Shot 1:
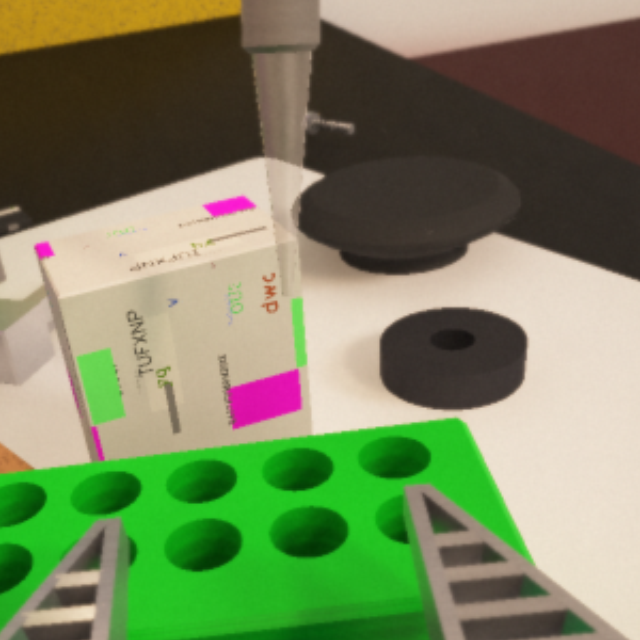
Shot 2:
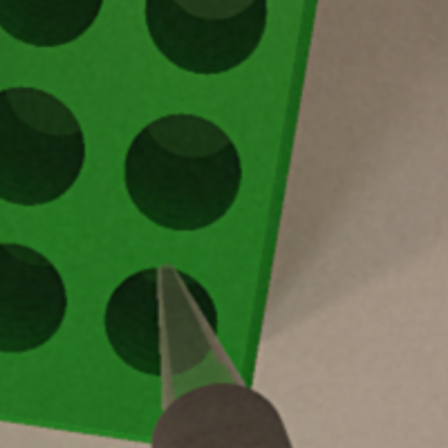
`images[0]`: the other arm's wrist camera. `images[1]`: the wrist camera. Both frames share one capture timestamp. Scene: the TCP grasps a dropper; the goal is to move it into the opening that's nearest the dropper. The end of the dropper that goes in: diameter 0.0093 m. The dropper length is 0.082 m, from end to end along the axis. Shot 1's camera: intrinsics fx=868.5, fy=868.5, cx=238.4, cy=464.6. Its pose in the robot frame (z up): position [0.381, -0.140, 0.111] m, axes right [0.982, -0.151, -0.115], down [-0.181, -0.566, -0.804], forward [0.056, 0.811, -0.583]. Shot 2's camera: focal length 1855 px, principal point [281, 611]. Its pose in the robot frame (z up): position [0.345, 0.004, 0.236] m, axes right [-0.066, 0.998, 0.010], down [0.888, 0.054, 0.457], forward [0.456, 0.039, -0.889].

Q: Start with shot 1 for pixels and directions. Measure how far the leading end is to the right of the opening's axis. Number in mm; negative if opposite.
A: +1

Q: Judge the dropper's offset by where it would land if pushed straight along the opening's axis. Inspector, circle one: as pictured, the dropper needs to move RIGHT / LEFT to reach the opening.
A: Left

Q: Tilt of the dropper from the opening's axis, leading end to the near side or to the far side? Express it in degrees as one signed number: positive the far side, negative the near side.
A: -10.2

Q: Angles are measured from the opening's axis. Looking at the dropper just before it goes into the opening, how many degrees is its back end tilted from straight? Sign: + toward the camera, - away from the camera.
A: -10.2°

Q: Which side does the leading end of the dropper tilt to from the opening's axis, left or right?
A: left

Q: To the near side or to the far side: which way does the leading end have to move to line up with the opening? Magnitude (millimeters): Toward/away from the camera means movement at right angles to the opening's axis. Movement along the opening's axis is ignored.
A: 0 mm
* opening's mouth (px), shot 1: [297, 468]
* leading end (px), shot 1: [287, 295]
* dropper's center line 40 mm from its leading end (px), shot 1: [281, 40]
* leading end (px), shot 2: [166, 271]
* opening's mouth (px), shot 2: [182, 173]
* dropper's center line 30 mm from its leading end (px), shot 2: [204, 397]
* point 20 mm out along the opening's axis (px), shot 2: [176, 216]
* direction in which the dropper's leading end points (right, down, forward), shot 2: [-0.17, -0.54, 0.83]
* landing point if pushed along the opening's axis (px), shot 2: [180, 181]
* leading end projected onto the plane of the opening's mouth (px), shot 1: [302, 468]

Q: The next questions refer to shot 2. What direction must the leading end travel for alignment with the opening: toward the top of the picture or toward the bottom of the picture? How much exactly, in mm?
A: up, 1 mm

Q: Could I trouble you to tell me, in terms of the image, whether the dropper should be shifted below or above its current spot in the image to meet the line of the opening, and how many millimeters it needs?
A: Above, 1 mm
